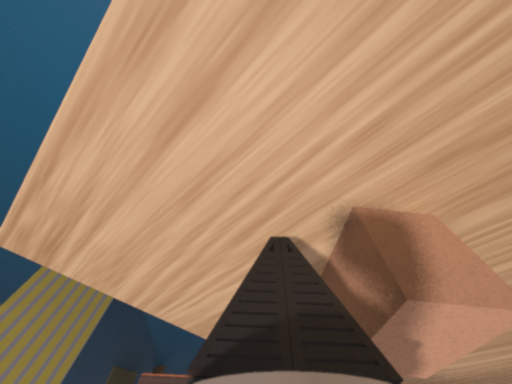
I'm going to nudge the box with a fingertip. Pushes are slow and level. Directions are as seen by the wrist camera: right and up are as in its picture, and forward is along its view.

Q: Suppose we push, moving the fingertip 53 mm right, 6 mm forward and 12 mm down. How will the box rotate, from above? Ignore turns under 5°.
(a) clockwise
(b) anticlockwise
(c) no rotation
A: a
